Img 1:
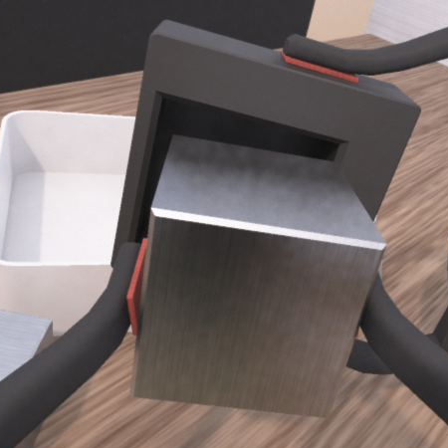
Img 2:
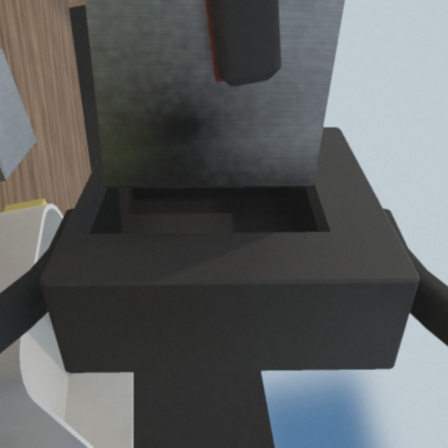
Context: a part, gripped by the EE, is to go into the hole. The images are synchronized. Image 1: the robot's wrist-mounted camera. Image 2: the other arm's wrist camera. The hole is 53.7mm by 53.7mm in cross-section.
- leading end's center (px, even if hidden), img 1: (240, 221)
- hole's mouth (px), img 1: (230, 205)
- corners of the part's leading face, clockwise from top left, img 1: (176, 137), (330, 163), (296, 294), (158, 275)
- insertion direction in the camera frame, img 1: [-0.03, -0.49, 0.87]
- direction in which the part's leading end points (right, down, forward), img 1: [-0.04, -0.45, 0.89]
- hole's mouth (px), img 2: (206, 173)
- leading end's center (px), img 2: (205, 145)
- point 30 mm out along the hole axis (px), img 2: (203, 63)
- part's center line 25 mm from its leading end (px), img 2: (208, 46)
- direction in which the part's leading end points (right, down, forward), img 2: [-0.05, 0.83, 0.56]
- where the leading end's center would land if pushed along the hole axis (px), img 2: (206, 179)
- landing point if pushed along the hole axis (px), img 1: (240, 207)
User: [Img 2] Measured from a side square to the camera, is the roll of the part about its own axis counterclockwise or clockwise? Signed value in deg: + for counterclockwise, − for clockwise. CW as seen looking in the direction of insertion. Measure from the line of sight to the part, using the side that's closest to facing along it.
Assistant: 4
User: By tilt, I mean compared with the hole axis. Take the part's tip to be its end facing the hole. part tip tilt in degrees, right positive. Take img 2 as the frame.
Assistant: -3
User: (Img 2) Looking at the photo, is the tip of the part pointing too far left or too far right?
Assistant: It's pointing too far left.
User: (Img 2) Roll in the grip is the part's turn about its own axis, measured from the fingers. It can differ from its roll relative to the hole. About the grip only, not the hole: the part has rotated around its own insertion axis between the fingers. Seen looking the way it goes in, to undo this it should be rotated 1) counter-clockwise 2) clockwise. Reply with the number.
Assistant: 1
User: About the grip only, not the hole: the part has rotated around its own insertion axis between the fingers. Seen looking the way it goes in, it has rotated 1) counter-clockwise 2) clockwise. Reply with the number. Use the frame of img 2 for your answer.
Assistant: 2
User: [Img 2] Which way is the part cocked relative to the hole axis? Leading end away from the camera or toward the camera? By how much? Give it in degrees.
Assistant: 0°
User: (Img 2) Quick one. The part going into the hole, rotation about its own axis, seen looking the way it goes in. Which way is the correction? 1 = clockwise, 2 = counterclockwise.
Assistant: 1
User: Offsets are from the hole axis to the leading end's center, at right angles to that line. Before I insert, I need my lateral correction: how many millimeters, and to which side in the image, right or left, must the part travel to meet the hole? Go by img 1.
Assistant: 3.1 mm, left
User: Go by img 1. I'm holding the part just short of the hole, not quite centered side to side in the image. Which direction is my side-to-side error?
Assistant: Rightward.
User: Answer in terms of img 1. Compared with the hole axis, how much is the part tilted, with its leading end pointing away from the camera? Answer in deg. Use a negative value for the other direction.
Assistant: 3
